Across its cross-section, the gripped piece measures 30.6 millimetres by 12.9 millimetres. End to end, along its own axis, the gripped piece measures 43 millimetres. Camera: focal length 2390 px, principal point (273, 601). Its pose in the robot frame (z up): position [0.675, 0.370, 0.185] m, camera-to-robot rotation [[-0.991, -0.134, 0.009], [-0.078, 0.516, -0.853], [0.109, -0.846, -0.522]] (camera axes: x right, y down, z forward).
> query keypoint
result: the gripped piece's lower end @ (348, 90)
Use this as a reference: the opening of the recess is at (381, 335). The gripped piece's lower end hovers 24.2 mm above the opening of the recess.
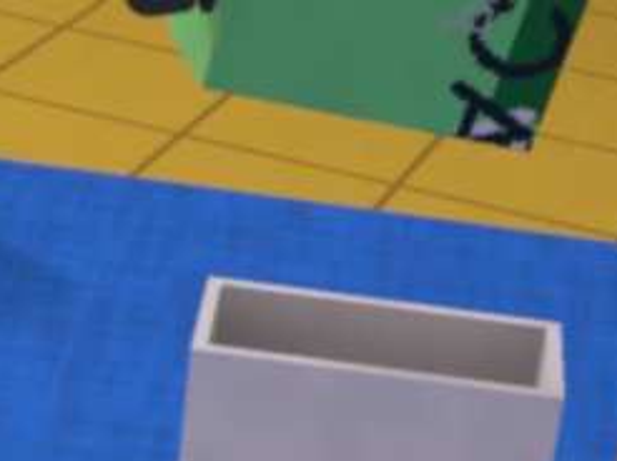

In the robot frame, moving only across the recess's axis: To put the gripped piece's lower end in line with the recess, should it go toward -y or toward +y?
-y
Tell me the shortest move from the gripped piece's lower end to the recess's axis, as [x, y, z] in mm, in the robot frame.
[-6.0, -3.4, 0.0]
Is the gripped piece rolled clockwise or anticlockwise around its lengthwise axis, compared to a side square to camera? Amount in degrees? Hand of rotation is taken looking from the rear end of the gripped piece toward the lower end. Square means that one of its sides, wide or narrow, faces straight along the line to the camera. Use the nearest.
24 deg anticlockwise
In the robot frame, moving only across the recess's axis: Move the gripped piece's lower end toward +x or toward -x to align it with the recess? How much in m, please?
0.006 m -x
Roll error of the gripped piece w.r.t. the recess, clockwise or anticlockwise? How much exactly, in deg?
20 deg anticlockwise
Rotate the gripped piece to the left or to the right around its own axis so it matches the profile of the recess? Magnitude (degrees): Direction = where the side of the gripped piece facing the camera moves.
20 deg left
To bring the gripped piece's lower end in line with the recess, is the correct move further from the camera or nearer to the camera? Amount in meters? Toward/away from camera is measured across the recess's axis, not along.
0.003 m further
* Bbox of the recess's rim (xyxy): [207, 283, 549, 390]
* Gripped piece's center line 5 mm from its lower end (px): (366, 36)
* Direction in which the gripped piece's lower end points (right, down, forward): [-0.30, 0.81, 0.51]
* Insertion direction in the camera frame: [-0.11, 0.85, 0.52]
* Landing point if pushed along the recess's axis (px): (315, 342)
